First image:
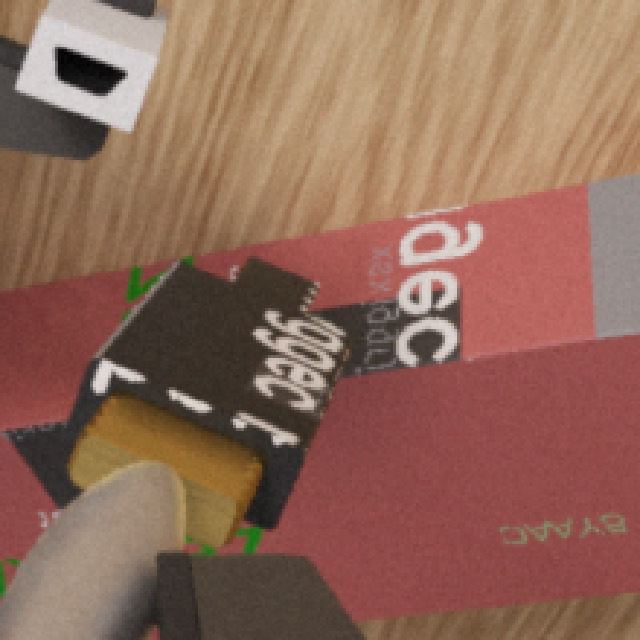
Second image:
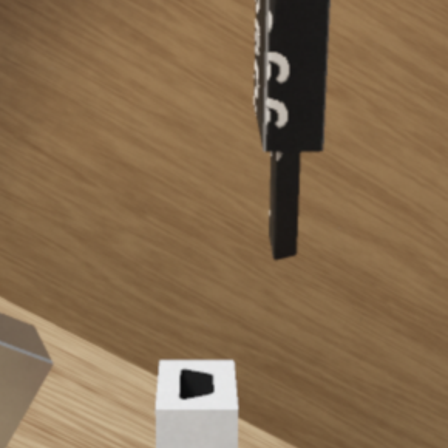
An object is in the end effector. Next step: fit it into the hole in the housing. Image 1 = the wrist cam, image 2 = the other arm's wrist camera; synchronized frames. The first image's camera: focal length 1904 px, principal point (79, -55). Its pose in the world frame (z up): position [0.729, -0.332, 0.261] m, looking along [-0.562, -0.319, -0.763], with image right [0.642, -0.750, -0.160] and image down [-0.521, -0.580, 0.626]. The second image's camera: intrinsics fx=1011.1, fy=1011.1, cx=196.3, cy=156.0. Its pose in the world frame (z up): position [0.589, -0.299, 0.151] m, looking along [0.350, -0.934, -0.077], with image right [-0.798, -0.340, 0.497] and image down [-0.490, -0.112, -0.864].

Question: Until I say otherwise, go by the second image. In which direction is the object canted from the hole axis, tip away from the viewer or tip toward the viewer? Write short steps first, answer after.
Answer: If it were straight, the object would be seen about 74° from end-on
It's seen about 63° from end-on
Its tail end leans 74 - 63 = 11° toward the viewer, so its tip points away from the viewer
Answer: Away
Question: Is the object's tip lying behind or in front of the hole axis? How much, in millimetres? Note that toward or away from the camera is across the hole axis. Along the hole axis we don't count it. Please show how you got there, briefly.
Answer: The second image: tip at (283, 247), hole at (196, 383)
The first image: tip at (280, 283), hole at (86, 73)
Let g be the gap along the axis, d the offset away from the second image's camera, and s the offset to the right in the second image
s ≈ 9.9 mm
In the second image it looks 17.1 mm out along the axis: 0.91 g + 0.41 d - 0.02 s = 17.1
In the first image it looks 25.4 mm across the axis (right is positive): 1.0 d - 0.02 s = 25.4
Solving: g = 7.5 mm, d = 25.6 mm
Answer: 25.6 mm behind
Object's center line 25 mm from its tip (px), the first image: (234, 359)
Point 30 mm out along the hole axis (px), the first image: (54, 151)
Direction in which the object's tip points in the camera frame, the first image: [0.26, -0.09, 0.96]
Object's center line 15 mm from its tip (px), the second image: (286, 138)
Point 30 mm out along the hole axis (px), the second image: (196, 103)
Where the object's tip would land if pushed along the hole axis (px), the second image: (282, 303)
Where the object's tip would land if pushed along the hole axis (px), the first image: (279, 259)
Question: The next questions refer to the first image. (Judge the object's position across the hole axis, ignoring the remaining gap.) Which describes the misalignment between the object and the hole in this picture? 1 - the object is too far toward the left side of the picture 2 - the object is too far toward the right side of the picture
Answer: 2
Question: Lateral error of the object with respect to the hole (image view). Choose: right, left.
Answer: Right
